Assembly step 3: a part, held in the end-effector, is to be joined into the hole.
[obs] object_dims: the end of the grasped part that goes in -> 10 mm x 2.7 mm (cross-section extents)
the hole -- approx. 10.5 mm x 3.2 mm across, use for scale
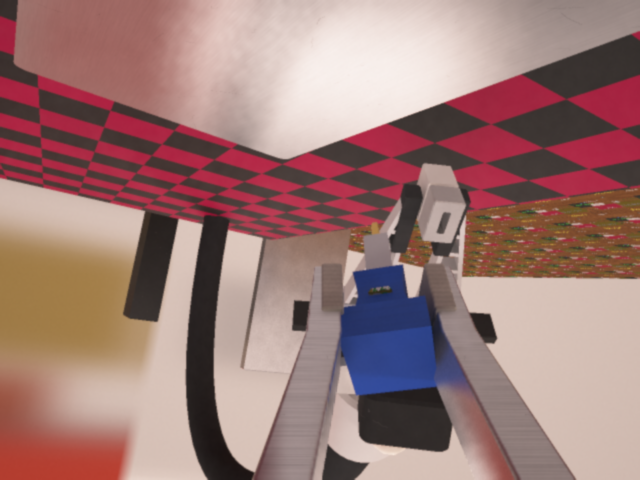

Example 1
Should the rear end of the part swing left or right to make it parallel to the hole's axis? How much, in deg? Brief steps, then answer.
Leading end at (375, 229)
50 mm back along its center line: (387, 335)
If it were straight, that would be at (390, 335)
The difference has a component of 2.6 px left
At about 3.42 px/mm, that's 2.6 / 3.42 = 0.8 mm
Its rear end leans asin(0.8 / 50) = 1° that way, so its leading end points right
=> Right, 1°
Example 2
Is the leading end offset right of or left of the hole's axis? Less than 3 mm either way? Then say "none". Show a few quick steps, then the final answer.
Leading end at (375, 229), hole at (443, 223)
Gap along the axis ≈ 6.9 mm
Pushed straight in, it lands at (374, 218)
Its miss has a component of 66.5 px left
Scale that way ≈ 2.65 px/mm
Offset = 66.5 / 2.65 = 25.1 mm
=> Left
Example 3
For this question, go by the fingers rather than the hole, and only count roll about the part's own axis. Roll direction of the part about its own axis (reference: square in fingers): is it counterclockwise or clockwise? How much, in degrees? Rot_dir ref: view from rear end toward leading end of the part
Counterclockwise, 13°
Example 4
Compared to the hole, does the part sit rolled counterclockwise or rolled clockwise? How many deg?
Counterclockwise, 19°
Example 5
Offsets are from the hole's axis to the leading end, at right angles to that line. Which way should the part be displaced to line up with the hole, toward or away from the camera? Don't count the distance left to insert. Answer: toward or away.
away
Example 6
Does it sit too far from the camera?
No.
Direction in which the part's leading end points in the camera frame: [0.02, -0.63, 0.77]
